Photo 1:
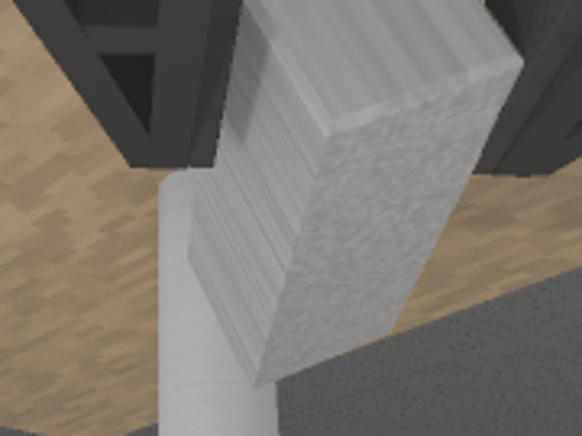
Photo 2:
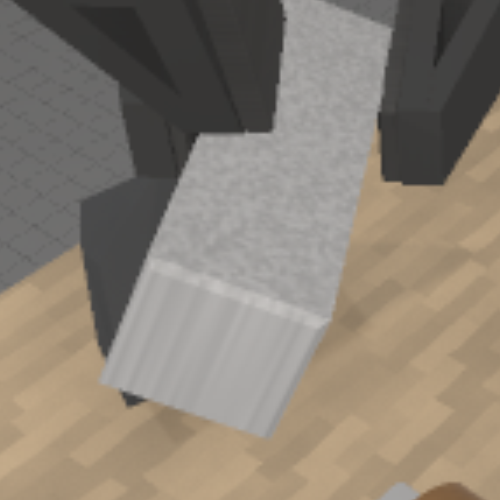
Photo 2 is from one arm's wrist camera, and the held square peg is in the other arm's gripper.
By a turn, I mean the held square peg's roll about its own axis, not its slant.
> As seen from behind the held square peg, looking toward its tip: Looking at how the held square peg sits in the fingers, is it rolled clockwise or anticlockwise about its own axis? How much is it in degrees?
24° anticlockwise
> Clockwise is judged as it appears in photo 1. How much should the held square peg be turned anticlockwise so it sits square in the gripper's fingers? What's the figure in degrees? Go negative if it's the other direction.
-24
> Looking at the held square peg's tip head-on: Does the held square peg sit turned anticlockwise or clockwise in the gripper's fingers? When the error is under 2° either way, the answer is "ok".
Clockwise
